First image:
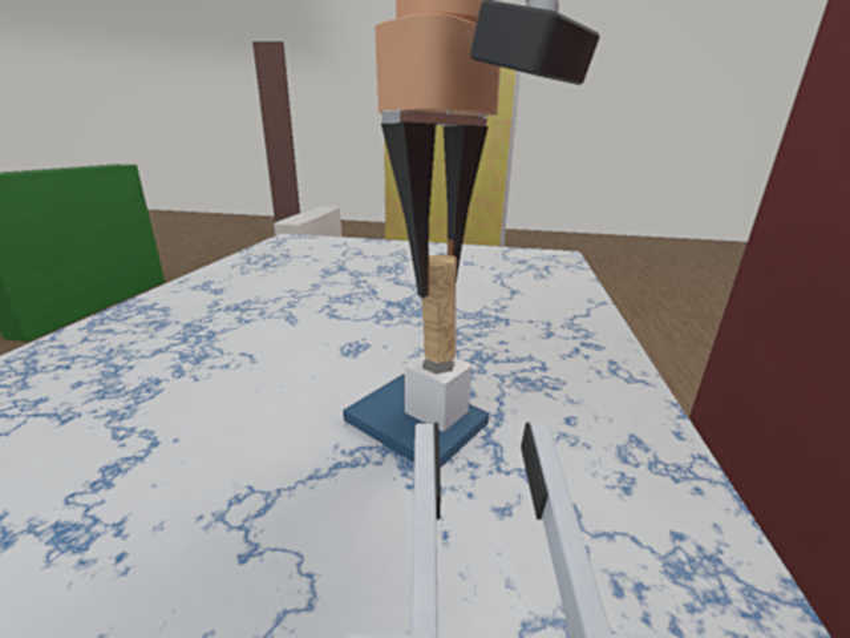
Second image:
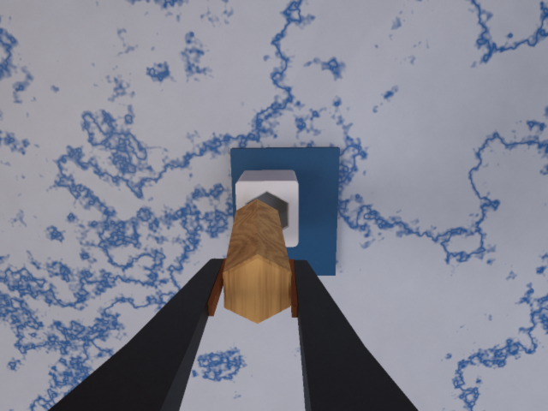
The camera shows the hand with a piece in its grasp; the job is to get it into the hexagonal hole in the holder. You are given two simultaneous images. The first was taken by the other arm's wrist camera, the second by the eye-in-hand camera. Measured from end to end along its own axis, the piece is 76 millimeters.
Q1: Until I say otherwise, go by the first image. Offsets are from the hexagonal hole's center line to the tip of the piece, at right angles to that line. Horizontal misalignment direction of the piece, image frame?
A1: right
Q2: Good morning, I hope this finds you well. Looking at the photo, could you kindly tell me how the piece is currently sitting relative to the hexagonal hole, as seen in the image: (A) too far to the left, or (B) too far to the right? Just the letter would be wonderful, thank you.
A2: B
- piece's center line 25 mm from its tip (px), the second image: (257, 237)
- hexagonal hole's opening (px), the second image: (267, 214)
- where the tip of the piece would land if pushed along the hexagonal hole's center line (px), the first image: (440, 361)
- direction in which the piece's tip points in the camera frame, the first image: [0.04, 0.90, 0.43]
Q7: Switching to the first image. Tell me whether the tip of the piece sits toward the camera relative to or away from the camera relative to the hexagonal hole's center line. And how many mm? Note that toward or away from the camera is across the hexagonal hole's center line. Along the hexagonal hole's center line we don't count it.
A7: away, 5.9 mm
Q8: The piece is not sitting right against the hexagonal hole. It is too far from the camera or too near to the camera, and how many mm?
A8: Too far from the camera, by 5.9 mm.
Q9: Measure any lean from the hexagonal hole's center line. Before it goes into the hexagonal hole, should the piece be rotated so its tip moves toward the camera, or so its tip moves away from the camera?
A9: It should be rotated so its tip moves toward the camera.
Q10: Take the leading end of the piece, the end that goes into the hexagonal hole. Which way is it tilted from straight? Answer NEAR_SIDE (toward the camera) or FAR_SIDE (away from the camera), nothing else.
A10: FAR_SIDE
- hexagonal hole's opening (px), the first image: (438, 364)
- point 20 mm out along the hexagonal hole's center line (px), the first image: (439, 341)
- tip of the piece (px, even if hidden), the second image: (257, 221)
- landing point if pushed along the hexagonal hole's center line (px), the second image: (257, 218)
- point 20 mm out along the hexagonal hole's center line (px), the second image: (266, 225)
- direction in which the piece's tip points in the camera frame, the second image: [-0.05, -0.26, 0.96]
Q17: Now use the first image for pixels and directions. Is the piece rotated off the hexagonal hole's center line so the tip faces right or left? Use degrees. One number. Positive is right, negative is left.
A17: 3.2
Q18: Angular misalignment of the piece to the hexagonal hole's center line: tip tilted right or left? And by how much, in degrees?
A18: right, 3.2°
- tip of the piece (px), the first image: (440, 355)
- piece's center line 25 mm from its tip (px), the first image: (439, 325)
